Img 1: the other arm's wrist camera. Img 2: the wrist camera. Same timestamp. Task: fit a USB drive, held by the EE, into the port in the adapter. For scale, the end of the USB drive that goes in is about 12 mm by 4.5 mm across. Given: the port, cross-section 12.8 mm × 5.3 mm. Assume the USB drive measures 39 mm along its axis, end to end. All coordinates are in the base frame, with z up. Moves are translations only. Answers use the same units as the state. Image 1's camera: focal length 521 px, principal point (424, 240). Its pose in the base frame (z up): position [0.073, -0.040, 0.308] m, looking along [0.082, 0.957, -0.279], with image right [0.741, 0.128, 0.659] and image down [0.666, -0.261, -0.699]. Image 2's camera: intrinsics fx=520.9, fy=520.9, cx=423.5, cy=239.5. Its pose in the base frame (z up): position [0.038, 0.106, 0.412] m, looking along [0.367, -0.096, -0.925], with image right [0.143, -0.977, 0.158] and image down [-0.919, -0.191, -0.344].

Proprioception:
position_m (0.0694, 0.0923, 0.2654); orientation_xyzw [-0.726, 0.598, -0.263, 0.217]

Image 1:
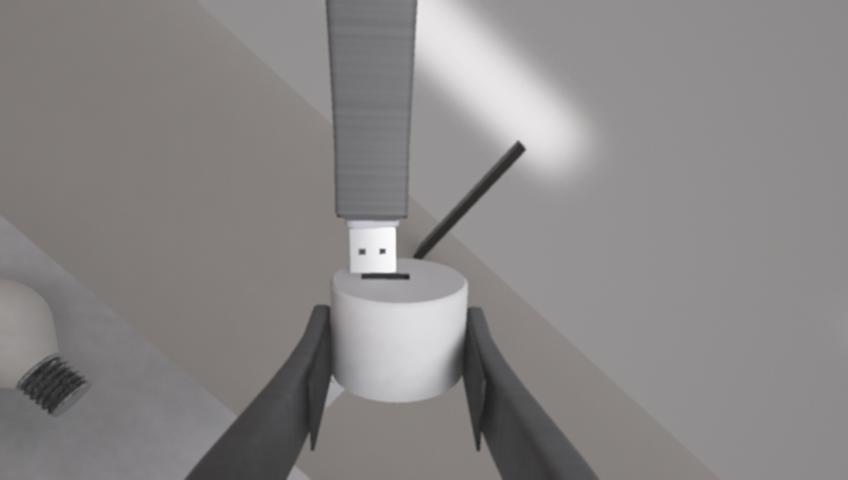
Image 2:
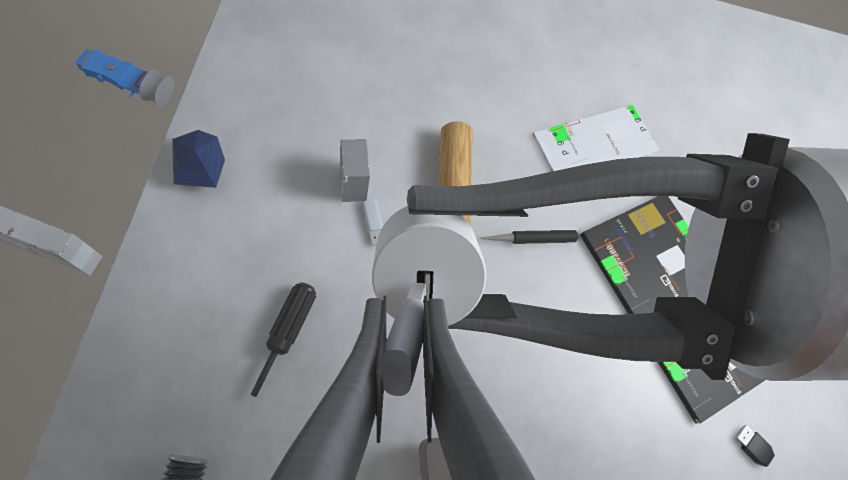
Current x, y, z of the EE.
(0.0694, 0.0923, 0.2654)

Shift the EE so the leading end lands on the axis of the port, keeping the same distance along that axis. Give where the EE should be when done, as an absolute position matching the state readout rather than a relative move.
(0.0721, 0.0912, 0.2677)
